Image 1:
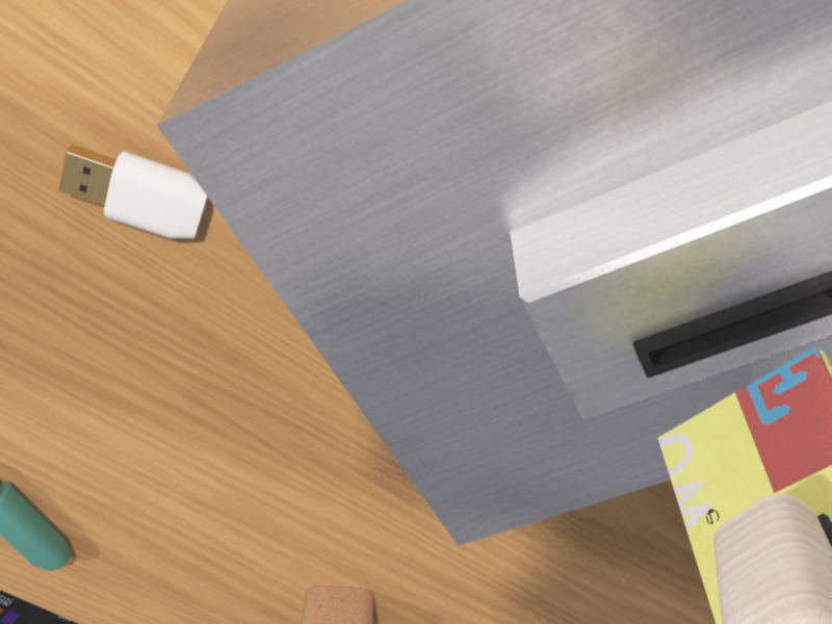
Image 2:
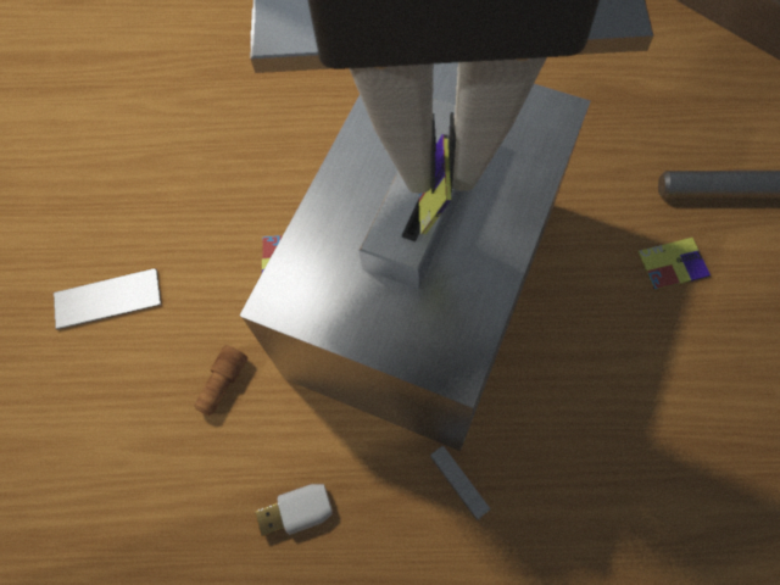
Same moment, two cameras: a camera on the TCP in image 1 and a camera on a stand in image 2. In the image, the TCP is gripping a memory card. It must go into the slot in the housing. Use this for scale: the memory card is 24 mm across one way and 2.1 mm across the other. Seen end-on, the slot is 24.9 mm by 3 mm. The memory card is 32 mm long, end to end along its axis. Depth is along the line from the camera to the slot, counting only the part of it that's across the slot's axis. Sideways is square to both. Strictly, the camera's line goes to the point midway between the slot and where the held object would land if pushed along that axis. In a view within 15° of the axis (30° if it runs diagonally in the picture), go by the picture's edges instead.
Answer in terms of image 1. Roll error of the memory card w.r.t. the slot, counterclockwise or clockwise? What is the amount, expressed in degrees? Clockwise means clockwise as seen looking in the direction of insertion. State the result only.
Counterclockwise, 25°
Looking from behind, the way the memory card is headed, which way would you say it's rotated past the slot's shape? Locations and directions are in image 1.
Counterclockwise.
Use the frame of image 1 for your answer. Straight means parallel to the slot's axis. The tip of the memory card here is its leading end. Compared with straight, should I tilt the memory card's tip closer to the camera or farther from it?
Farther from the camera.
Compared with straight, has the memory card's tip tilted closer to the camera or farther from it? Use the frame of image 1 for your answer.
Closer to the camera.
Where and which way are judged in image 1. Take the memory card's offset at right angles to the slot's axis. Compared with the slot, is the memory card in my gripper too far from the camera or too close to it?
It's too far from the camera.
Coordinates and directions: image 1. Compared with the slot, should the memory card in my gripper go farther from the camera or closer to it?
It should go closer to the camera.
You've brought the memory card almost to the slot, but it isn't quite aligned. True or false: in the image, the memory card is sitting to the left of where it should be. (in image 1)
True
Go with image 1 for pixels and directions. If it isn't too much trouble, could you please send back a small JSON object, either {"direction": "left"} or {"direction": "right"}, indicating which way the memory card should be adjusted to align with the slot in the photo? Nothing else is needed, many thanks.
{"direction": "right"}
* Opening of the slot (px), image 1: (739, 329)
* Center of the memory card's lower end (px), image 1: (736, 396)
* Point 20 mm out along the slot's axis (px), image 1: (788, 433)
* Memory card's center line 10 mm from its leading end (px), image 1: (762, 465)
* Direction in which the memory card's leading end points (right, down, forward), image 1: [-0.11, -0.78, 0.61]
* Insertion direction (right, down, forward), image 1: [0.00, -0.60, 0.80]
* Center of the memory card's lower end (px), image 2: (422, 204)
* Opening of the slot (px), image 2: (421, 208)
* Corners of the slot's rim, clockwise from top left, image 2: (430, 182), (437, 184), (413, 235), (406, 233)
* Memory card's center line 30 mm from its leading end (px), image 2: (445, 169)
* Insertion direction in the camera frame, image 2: [0.04, 0.38, 0.92]
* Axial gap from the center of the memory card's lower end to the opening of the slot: 10 mm
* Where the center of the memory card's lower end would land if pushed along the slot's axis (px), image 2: (422, 217)
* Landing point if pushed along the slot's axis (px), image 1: (715, 347)
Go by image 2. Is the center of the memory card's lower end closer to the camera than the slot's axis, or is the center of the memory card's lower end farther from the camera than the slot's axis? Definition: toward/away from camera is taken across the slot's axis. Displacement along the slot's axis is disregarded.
Closer
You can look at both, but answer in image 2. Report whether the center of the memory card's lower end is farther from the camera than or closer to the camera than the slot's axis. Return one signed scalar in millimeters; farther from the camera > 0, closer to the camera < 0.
-4
